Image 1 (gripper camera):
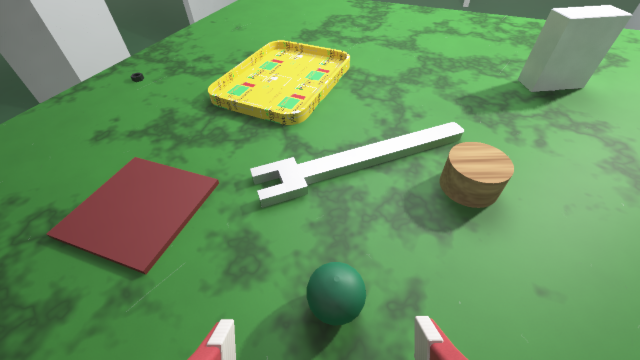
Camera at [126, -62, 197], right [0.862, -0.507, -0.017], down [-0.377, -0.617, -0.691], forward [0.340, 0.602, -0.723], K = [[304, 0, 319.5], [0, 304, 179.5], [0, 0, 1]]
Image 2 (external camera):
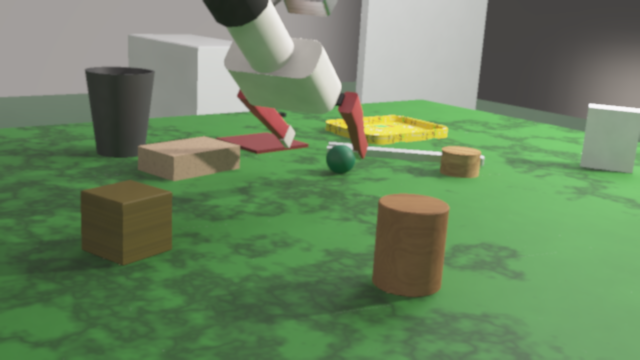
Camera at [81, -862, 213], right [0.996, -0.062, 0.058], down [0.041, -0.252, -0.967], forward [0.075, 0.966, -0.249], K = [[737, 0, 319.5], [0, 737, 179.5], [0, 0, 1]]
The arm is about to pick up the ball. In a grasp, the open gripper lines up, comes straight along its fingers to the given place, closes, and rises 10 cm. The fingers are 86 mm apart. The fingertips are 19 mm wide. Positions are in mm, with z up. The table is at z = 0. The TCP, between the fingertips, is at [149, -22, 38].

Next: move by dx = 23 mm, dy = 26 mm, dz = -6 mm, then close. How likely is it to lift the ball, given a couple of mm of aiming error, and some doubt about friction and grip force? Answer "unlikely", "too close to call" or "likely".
too close to call

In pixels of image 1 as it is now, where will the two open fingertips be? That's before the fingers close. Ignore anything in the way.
[260, 279] and [410, 277]

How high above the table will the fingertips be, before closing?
32 mm

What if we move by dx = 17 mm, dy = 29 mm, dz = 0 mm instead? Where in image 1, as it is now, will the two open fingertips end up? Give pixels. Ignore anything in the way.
[247, 274] and [402, 272]

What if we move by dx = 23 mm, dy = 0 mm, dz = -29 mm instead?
[284, 333] and [433, 331]
